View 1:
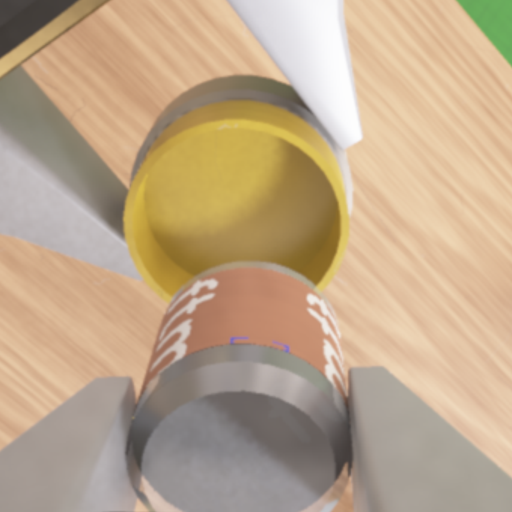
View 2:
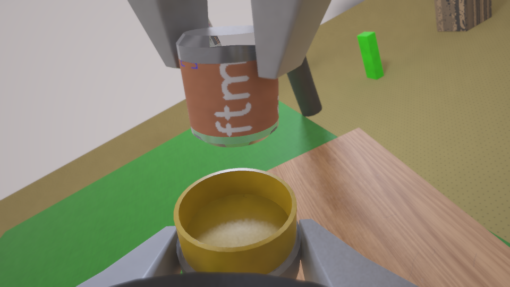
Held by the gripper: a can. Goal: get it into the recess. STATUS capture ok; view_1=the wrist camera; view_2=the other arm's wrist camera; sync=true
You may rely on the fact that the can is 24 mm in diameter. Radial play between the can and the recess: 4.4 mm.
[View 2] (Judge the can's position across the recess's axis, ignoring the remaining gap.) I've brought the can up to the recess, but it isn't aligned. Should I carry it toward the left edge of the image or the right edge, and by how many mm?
The left edge, 2 mm
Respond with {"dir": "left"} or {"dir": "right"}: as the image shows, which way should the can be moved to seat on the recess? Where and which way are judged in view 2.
{"dir": "left"}
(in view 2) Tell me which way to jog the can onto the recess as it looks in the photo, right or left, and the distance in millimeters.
Left, 2 millimeters
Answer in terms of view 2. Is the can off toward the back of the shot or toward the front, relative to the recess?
Toward the back
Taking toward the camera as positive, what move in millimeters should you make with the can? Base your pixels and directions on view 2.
7 mm
